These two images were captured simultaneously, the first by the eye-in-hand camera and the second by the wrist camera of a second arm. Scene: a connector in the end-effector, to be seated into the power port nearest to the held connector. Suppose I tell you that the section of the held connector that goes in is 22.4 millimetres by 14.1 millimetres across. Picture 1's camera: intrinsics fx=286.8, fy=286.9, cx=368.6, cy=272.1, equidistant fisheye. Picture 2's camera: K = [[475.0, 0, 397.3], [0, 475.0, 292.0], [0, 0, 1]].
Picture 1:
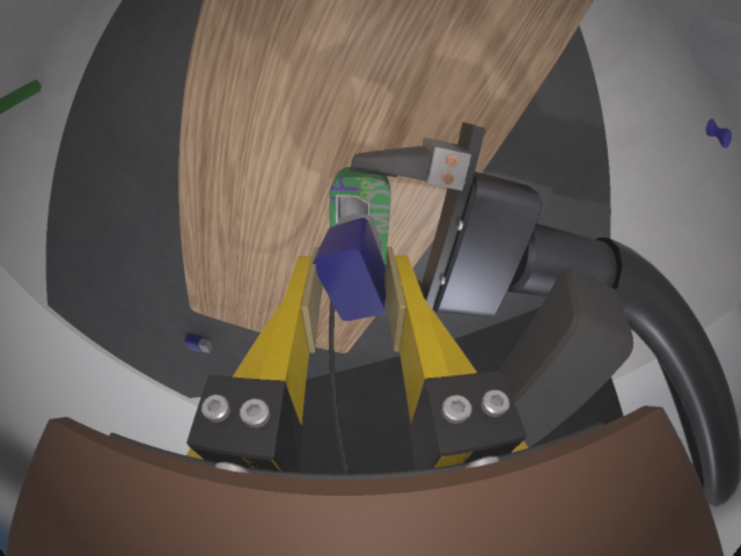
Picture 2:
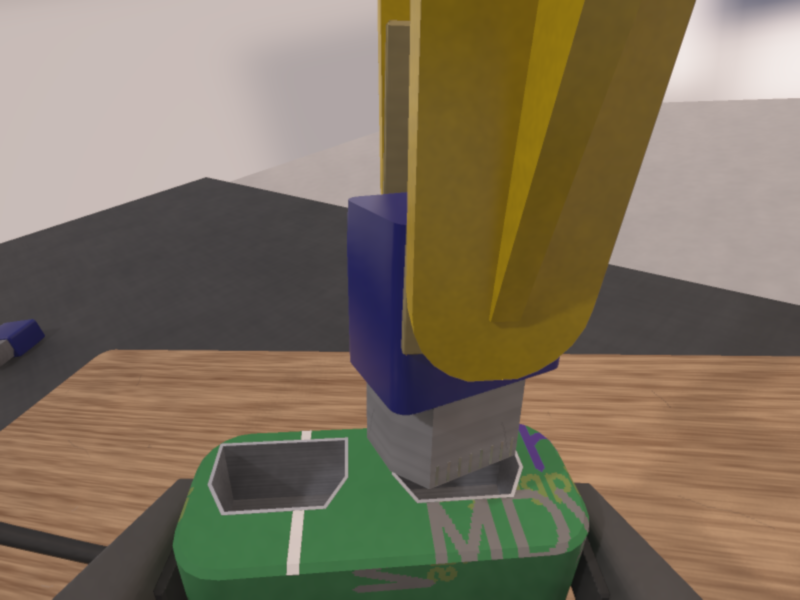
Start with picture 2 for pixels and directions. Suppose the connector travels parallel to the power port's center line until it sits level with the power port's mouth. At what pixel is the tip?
(443, 488)
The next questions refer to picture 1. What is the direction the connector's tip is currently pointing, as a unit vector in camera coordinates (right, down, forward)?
[0.09, -0.56, 0.83]
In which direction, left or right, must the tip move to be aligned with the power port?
Left
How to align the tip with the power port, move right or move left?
Left
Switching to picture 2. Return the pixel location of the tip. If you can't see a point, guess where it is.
(448, 443)
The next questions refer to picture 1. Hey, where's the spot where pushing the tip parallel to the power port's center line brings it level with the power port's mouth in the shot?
(363, 225)
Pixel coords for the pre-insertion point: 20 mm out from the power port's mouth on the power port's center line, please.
(349, 238)
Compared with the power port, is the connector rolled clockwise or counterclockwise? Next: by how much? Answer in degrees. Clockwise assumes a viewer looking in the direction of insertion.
22.2° counterclockwise
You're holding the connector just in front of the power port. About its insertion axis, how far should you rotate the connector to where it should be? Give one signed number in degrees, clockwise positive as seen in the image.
+22.2°
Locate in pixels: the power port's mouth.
(352, 219)
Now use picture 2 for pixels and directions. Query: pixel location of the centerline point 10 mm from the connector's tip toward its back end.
(451, 391)
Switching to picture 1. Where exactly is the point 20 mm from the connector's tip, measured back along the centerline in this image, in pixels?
(356, 258)
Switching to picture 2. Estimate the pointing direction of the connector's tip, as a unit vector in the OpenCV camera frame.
[-0.02, 0.92, 0.38]
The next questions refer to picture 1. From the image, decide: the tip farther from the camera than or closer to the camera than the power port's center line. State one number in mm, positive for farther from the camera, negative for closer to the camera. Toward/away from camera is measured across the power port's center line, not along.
3.1
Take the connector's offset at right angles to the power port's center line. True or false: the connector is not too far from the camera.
False
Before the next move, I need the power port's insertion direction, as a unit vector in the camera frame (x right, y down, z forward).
[0.00, -0.56, 0.83]
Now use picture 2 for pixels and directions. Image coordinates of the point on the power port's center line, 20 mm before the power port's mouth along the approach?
(467, 375)
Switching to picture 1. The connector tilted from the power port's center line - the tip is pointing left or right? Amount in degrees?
5.3° right
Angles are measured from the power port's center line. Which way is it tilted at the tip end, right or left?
right
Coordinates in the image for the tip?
(362, 235)
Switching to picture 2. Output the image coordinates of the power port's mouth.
(456, 463)
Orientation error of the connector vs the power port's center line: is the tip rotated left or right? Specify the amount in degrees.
1.6° right
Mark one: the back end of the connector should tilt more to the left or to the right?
right
